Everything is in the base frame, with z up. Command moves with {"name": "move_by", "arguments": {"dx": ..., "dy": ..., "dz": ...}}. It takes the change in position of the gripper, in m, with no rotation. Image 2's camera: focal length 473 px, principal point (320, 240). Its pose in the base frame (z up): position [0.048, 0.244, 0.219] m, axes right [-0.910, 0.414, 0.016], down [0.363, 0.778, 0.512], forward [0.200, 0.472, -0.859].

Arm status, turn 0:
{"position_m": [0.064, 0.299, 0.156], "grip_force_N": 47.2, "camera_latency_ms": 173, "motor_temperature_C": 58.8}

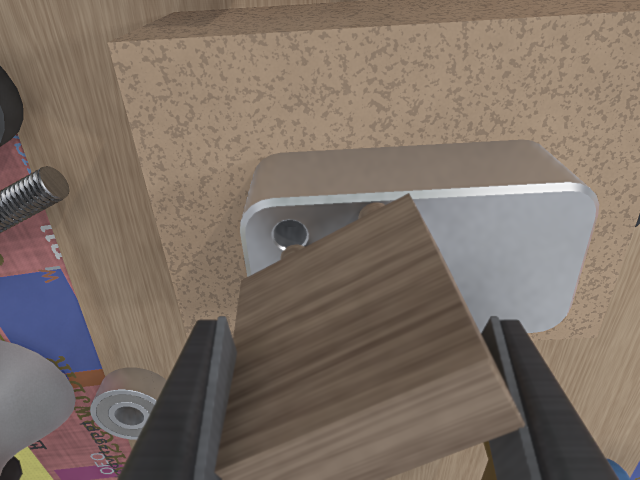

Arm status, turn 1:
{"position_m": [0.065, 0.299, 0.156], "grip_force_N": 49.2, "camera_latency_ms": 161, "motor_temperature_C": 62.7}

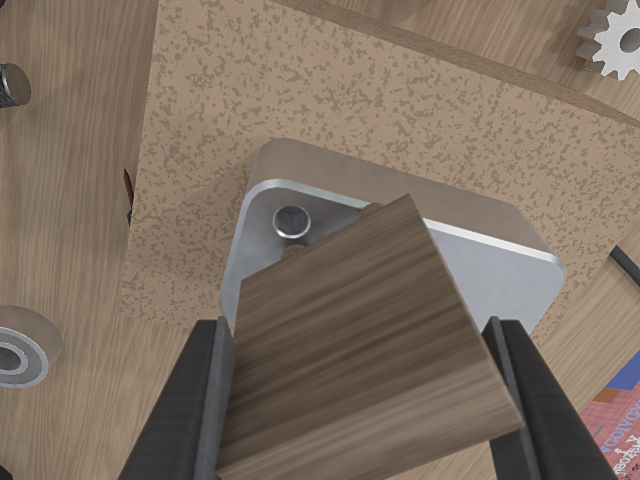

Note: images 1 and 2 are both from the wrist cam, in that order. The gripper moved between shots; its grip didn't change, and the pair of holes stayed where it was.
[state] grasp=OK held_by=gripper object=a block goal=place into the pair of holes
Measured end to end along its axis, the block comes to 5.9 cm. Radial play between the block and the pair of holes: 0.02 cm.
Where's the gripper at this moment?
[0.065, 0.299, 0.156]
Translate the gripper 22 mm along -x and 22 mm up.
{"name": "move_by", "arguments": {"dx": -0.022, "dy": 0.000, "dz": 0.022}}
